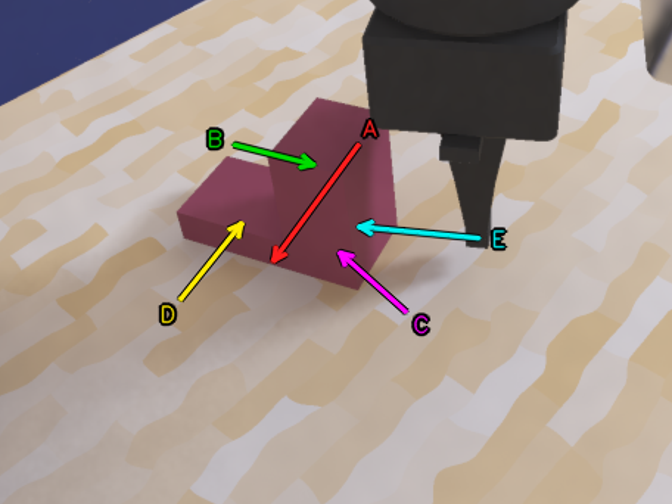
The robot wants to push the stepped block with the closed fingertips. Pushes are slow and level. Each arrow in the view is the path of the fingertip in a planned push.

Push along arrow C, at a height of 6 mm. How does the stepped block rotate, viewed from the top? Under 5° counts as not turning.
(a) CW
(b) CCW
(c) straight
c
